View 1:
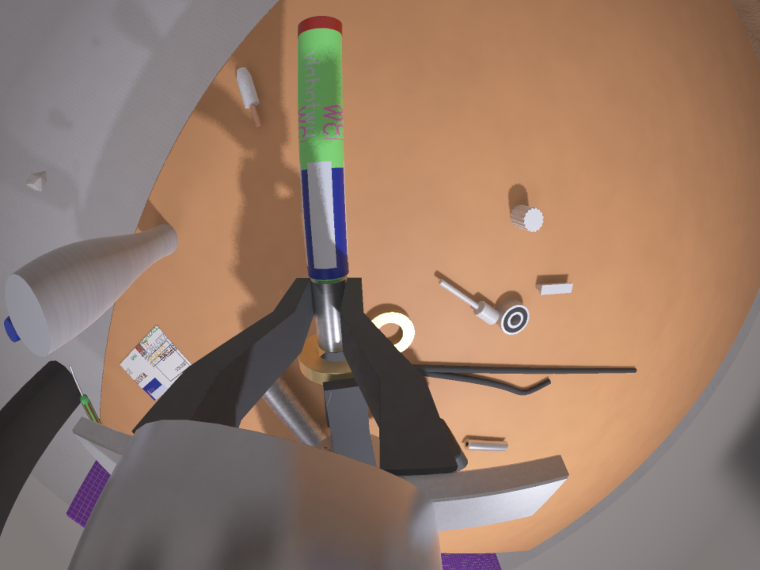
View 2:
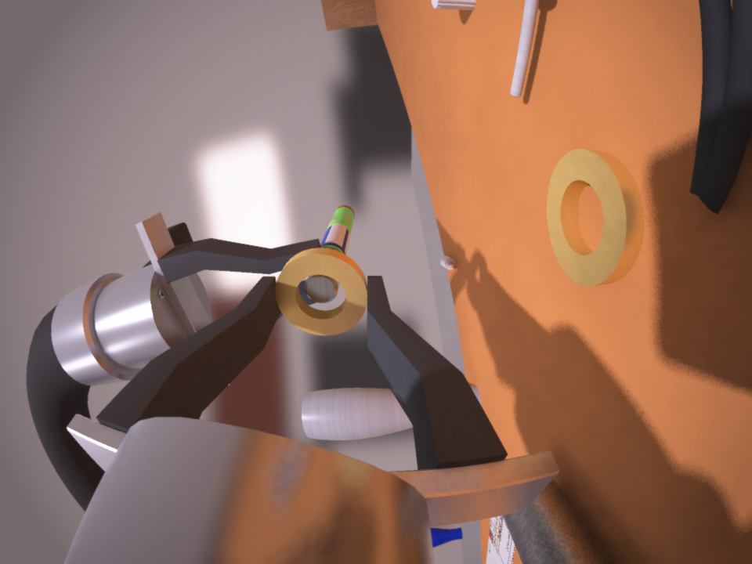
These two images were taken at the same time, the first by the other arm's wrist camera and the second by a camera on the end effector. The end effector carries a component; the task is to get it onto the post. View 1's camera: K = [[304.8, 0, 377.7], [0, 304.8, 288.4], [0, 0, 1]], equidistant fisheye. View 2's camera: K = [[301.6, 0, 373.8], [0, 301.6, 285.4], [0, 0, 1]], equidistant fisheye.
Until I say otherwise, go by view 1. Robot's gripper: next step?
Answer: It's lined up and straight, so push it straight on.
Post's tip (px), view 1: (335, 345)
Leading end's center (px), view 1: (338, 348)
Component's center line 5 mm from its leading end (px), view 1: (339, 357)
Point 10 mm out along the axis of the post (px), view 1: (337, 363)
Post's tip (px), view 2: (320, 289)
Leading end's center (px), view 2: (322, 289)
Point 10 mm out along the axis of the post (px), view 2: (317, 301)
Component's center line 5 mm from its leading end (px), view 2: (321, 295)
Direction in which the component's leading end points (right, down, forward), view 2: [-0.01, -0.47, 0.88]
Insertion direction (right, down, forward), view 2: [-0.01, -0.46, 0.89]
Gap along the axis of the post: 3 mm
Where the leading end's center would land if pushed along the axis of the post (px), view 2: (323, 286)
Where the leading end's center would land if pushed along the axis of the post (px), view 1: (338, 343)
